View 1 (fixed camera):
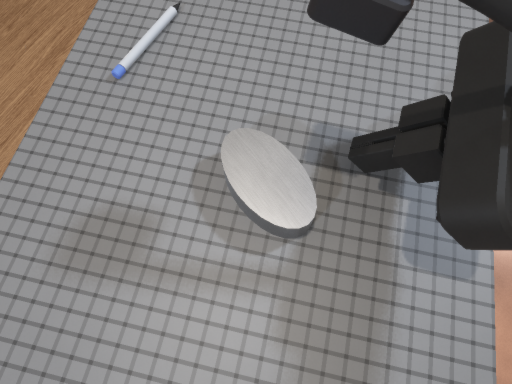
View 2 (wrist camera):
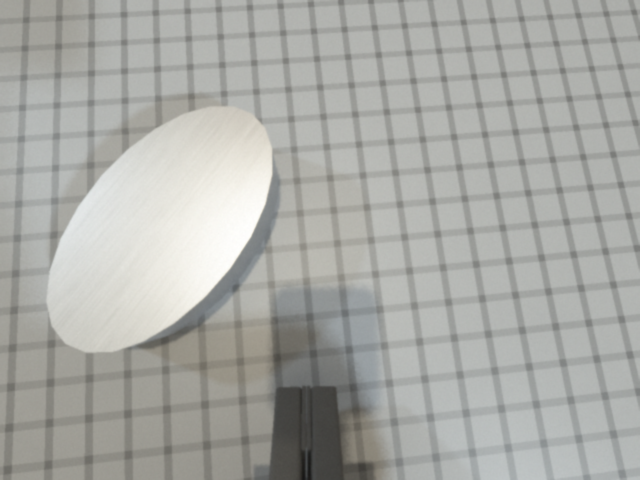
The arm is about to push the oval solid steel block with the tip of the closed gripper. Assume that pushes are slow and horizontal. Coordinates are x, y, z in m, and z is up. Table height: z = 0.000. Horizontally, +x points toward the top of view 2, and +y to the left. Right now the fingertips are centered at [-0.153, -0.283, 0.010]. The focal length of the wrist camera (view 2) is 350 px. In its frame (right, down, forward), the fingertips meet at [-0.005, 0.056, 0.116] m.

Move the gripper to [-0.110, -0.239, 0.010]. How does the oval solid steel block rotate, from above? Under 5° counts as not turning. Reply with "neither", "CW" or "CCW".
CW
